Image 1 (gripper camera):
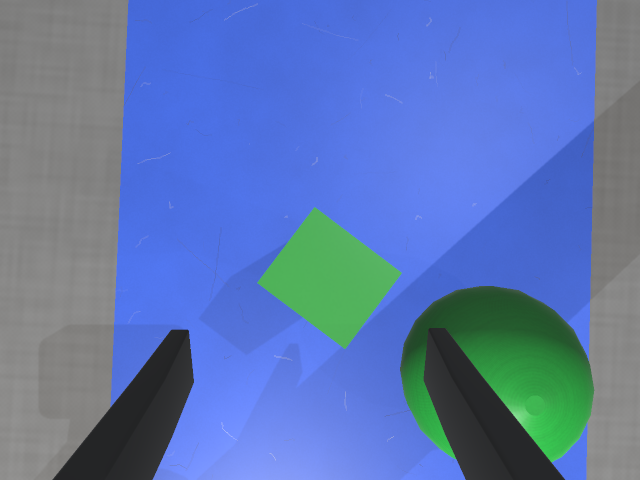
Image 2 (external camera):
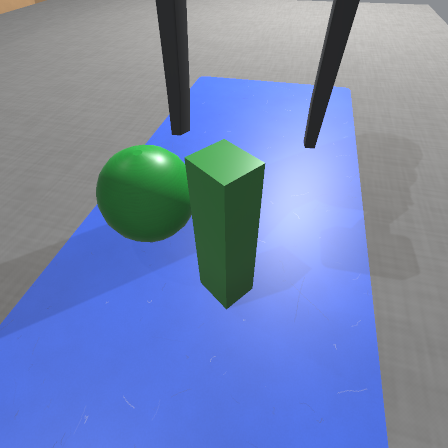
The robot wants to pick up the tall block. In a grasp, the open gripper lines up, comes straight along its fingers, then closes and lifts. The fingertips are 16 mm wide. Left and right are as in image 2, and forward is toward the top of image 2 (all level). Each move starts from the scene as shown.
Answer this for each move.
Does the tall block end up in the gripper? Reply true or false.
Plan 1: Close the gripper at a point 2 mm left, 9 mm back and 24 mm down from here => false
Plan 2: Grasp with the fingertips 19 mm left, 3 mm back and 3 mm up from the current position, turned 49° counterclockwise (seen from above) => false
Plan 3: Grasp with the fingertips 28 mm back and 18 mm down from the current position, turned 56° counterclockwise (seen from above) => true
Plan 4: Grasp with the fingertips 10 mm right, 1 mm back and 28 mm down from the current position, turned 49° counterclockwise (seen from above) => false
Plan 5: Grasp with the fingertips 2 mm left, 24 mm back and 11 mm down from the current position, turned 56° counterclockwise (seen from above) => true
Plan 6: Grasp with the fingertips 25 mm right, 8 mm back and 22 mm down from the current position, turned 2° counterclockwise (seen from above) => false
